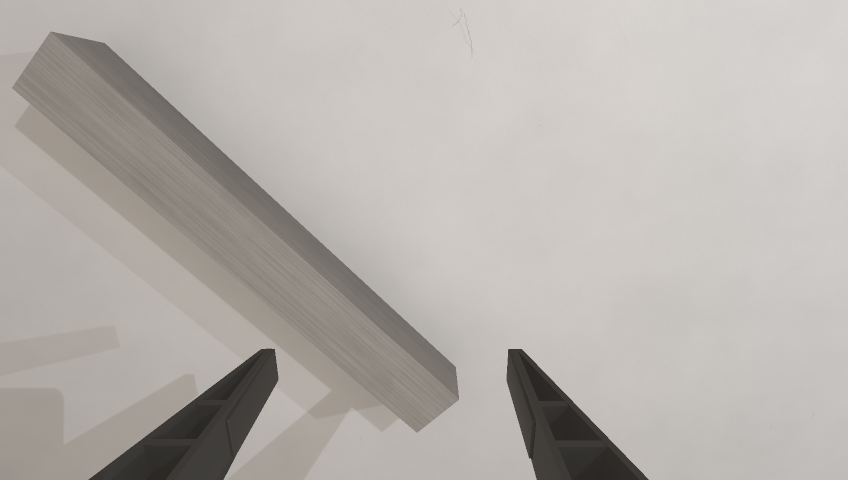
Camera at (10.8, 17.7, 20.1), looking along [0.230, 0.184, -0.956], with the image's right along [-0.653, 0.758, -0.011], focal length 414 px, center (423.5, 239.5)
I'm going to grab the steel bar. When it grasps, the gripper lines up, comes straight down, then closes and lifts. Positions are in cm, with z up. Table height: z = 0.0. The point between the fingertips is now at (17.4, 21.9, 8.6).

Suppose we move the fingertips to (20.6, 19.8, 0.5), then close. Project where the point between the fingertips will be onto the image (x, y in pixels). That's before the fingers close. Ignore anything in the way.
(334, 291)

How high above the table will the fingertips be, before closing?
0.5 cm

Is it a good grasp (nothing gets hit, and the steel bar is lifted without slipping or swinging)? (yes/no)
no

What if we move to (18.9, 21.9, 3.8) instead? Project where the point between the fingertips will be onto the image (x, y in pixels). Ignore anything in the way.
(380, 325)

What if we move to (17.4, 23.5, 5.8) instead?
(429, 346)
